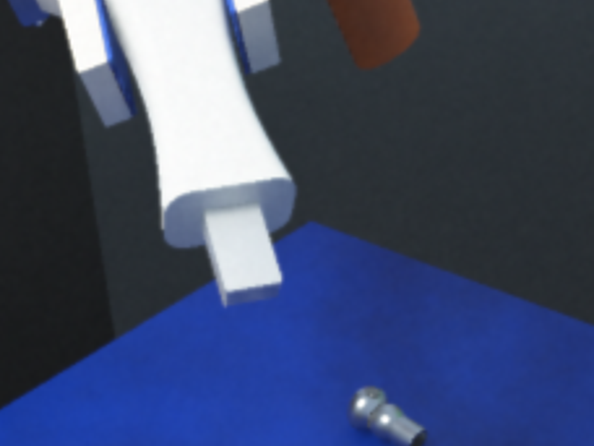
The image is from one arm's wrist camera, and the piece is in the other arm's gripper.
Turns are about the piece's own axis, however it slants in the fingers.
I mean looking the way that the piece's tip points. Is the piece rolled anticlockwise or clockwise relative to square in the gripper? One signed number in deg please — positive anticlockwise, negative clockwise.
17
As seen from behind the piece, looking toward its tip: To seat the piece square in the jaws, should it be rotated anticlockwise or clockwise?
Clockwise
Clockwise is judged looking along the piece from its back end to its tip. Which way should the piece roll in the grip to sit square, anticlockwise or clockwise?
Clockwise
